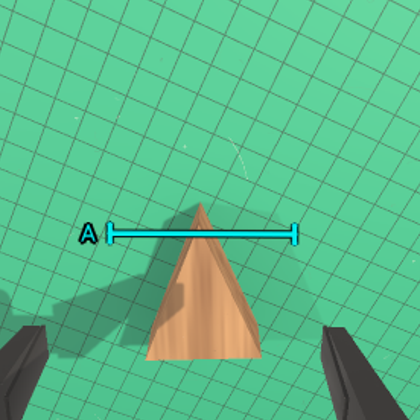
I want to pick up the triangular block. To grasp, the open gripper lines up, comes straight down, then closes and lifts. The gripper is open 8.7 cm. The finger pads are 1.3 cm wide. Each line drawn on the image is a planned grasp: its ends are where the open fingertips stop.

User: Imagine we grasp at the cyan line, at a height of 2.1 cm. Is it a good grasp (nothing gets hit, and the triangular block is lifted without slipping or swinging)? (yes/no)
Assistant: yes
